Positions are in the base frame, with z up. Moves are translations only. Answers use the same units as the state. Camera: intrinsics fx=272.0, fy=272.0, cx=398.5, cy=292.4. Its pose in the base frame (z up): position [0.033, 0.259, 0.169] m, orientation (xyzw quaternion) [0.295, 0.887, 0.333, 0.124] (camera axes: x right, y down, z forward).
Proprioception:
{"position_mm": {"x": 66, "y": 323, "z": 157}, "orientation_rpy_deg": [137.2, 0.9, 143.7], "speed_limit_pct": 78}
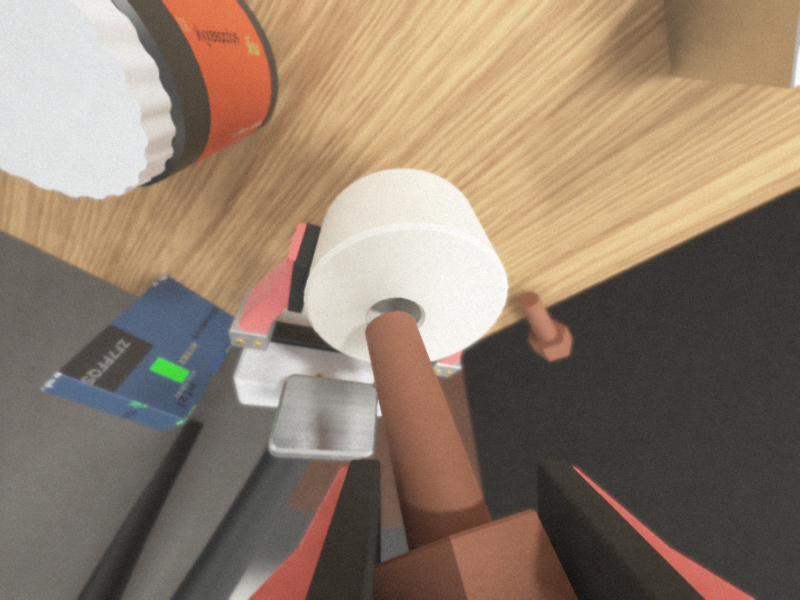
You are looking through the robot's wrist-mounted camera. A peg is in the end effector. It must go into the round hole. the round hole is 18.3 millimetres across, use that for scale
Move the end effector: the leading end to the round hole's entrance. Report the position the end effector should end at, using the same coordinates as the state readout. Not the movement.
{"x": 66, "y": 325, "z": 151}
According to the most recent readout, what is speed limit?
78%
